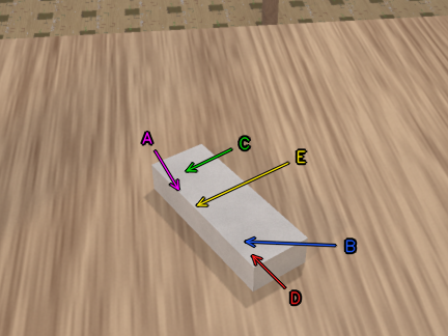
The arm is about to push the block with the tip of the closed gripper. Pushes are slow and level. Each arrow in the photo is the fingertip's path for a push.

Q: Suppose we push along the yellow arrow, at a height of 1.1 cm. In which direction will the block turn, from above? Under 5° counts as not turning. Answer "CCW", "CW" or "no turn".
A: CCW
